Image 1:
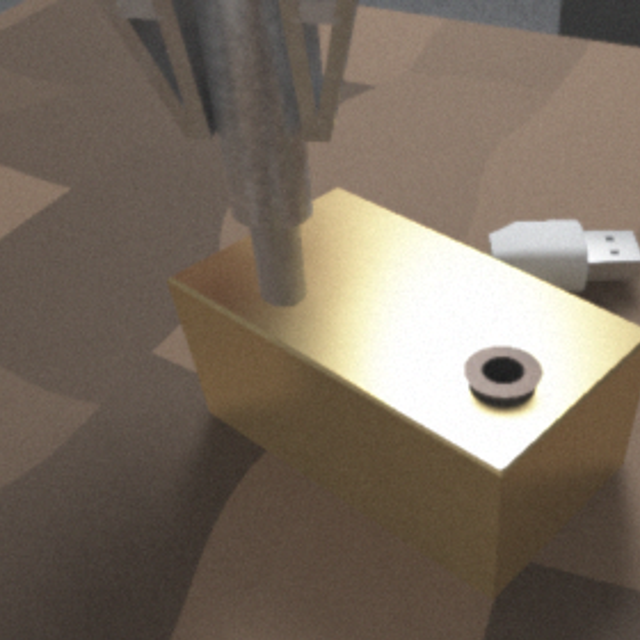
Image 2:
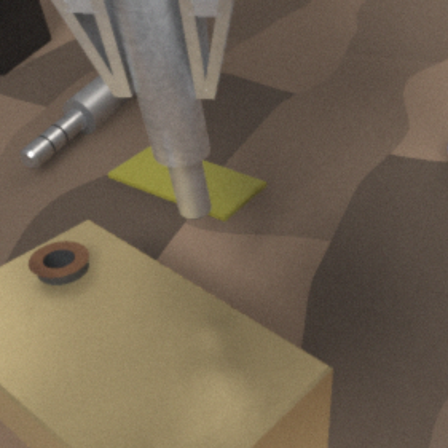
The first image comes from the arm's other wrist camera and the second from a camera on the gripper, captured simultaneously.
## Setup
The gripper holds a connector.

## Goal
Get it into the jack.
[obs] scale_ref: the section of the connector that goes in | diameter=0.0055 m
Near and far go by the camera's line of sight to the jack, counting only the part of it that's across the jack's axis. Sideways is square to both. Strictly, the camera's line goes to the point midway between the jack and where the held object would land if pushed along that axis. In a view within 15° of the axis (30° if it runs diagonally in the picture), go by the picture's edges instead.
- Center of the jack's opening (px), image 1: (503, 370)
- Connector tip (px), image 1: (284, 298)
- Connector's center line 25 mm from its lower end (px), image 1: (252, 66)
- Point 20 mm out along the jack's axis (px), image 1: (512, 226)
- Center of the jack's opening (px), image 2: (59, 259)
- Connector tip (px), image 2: (196, 213)
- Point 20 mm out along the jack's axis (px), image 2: (14, 155)
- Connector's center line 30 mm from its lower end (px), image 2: (148, 8)
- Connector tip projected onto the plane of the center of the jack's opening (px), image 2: (204, 261)
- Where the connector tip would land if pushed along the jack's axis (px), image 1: (298, 367)
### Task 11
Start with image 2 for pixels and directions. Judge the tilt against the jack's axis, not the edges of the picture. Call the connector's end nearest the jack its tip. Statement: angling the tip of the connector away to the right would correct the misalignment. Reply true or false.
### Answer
false
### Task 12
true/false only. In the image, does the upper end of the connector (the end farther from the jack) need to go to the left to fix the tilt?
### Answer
false
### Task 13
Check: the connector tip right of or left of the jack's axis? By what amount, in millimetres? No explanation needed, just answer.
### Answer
Right, 25.1 mm
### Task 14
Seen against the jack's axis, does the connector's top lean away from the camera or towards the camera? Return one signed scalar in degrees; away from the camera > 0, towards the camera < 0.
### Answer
0
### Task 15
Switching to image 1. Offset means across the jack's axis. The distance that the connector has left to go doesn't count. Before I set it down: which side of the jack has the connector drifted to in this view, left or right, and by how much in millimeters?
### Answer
Left, 26.8 millimeters
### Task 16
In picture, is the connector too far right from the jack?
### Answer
No
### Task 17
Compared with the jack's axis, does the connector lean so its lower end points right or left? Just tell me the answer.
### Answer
Left
